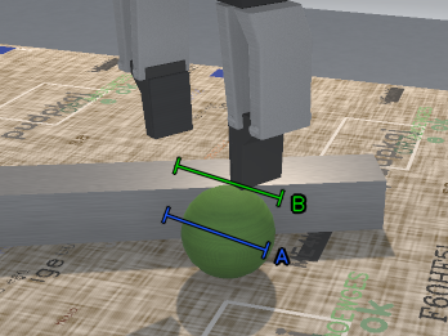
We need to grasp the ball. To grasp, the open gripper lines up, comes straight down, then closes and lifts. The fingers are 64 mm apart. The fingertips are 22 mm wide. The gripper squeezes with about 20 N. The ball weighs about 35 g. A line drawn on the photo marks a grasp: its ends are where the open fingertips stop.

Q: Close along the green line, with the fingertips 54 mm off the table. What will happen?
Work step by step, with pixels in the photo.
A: Open fingertips: (176, 165) and (280, 198)
Way in: clear.
Between the pads: nothing. They close 6 mm short of it.
Answer: The fingers miss it, and close on air.
